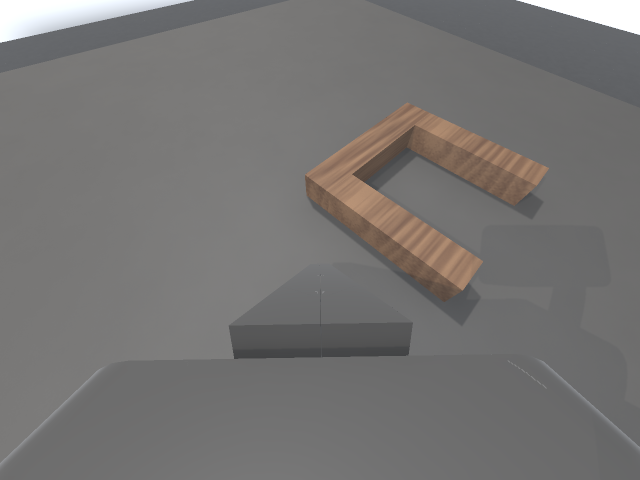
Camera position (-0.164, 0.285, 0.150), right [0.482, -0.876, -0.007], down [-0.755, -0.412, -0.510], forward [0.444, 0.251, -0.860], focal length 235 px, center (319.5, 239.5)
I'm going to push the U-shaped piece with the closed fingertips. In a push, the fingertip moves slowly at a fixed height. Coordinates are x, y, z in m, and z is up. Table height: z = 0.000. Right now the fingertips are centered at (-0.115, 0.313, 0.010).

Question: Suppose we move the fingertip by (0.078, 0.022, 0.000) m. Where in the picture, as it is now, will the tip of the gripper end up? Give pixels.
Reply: (342, 183)

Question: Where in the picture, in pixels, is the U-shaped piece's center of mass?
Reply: (408, 174)

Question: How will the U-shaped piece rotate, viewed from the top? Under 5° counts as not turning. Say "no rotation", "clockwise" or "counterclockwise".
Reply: clockwise

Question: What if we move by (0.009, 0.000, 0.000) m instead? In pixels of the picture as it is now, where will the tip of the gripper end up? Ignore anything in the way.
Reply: (326, 264)

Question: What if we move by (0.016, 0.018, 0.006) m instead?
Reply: (307, 240)

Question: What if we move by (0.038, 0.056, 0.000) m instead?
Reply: (279, 202)

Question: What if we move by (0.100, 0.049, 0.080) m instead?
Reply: (328, 45)

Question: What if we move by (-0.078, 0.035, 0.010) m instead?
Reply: (180, 366)
